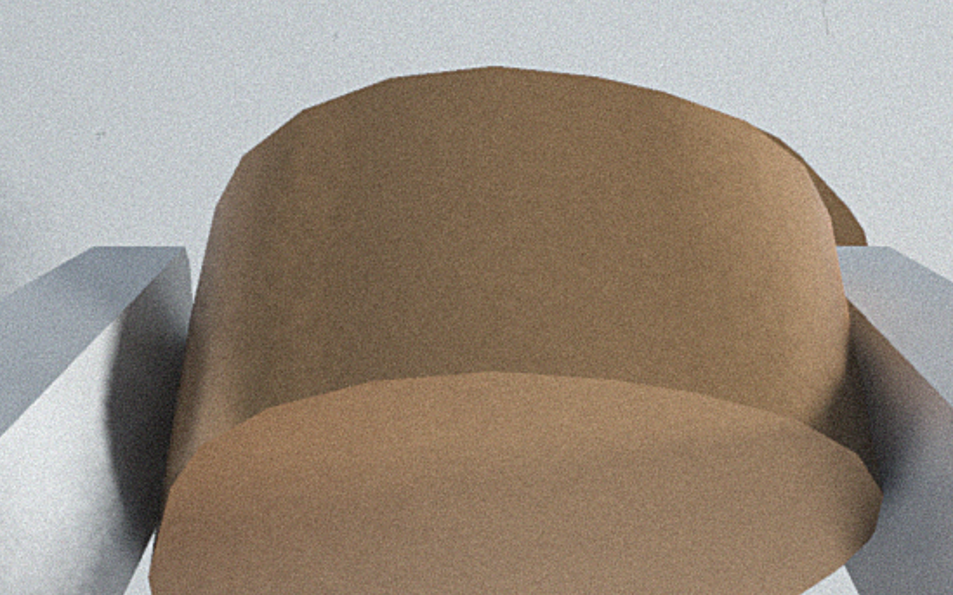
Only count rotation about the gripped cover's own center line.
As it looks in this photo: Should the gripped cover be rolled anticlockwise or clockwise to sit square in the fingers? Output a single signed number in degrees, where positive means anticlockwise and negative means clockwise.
17.6
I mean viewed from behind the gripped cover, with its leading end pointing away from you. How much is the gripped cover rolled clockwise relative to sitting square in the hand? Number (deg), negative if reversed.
17.6
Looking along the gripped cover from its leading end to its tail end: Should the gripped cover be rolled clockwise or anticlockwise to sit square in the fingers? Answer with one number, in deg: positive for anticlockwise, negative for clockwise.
-17.6
